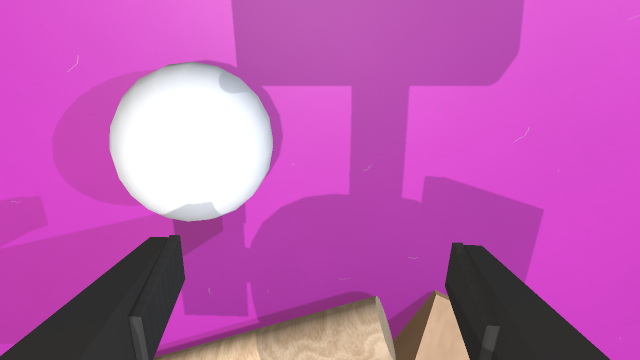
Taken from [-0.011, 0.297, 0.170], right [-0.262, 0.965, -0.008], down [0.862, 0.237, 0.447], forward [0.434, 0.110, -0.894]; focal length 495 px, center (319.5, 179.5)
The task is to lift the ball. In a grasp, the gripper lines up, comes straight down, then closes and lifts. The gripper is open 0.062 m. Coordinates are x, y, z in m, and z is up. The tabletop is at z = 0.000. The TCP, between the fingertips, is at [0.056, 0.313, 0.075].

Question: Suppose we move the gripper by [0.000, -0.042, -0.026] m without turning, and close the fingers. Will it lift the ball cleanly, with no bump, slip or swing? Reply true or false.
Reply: false

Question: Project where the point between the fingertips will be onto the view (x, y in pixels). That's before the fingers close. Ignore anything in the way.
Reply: [169, 171]

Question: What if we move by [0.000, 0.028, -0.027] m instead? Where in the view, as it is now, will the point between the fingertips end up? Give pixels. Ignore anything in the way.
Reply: [409, 225]

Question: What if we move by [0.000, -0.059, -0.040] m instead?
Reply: [124, 135]
